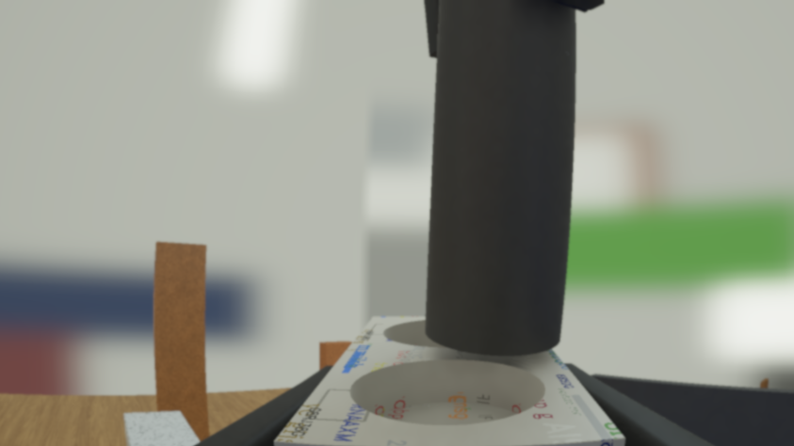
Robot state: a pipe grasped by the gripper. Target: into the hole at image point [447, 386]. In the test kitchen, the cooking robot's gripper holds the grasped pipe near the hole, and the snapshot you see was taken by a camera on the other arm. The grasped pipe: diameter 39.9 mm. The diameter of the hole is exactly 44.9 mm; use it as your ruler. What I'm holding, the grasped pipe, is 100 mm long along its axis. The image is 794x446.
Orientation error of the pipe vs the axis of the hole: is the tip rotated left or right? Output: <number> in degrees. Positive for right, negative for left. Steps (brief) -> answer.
Tip at (492, 333)
50 mm back along its center line: (502, 160)
If it were straight, that would be at (491, 161)
The difference has a component of 10.5 px right
At about 3.51 px/mm, that's 10.5 / 3.51 = 3.0 mm
Its back end leans asin(3.0 / 50) = 3° that way, so its tip points left
Answer: -3
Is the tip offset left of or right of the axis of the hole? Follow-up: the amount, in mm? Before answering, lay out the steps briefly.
Tip at (492, 333), hole at (447, 386)
Gap along the axis ≈ 5.1 mm
Pushed straight in, it lands at (492, 350)
Its miss has a component of 44.4 px right
Scale that way ≈ 3.81 px/mm
Offset = 44.4 / 3.81 = 11.7 mm
Answer: Right, 11.7 mm
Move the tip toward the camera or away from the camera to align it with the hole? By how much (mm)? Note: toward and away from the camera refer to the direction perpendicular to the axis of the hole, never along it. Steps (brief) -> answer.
Tip at (492, 333), hole at (447, 386)
Gap along the axis ≈ 5.1 mm
Pushed straight in, it lands at (492, 350)
Its miss has a component of 35.7 px away from the camera
Scale that way ≈ 1.1 px/mm
Offset = 35.7 / 1.1 = 32.5 mm
Answer: Toward, 32.5 mm
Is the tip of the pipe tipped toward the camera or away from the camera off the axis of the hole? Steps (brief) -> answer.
If it were straight, the pipe would be seen about 77° from end-on
It's seen about 73° from end-on
Its back end leans 77 - 73 = 4° toward the camera, so its tip points away from the camera
Answer: Away
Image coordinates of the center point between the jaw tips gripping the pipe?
(508, 30)
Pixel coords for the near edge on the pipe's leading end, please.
(495, 355)
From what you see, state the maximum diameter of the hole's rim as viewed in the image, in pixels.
195 px
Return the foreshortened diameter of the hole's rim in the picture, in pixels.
65 px
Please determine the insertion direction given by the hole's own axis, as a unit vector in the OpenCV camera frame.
[0.01, 1.00, 0.06]
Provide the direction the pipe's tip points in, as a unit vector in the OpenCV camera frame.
[-0.04, 0.99, 0.13]
